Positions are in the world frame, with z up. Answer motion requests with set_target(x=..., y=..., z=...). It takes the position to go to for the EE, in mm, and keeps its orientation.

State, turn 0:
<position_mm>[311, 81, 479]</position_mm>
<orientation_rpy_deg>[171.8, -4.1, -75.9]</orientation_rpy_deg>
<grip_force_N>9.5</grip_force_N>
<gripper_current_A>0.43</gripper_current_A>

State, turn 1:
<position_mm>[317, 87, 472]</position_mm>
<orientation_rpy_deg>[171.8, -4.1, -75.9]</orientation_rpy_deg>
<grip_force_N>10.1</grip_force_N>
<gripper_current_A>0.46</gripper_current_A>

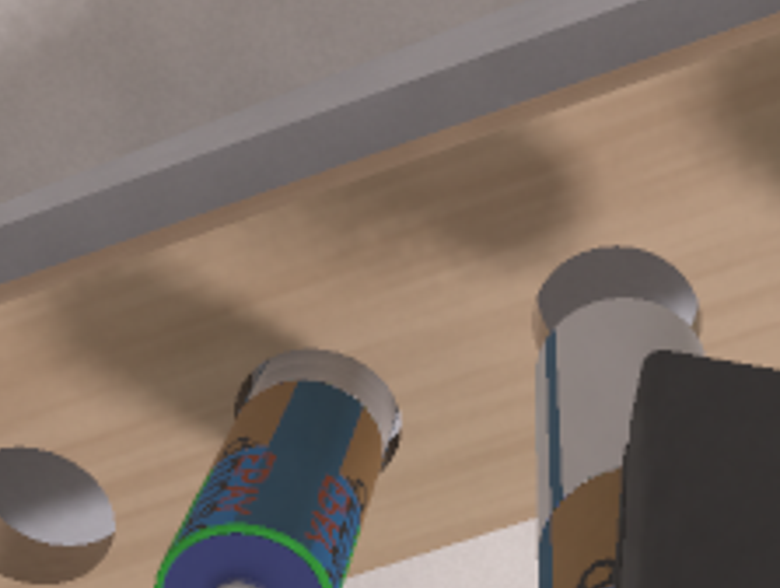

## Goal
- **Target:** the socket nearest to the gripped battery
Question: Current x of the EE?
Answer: 317
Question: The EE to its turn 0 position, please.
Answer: set_target(x=311, y=81, z=479)
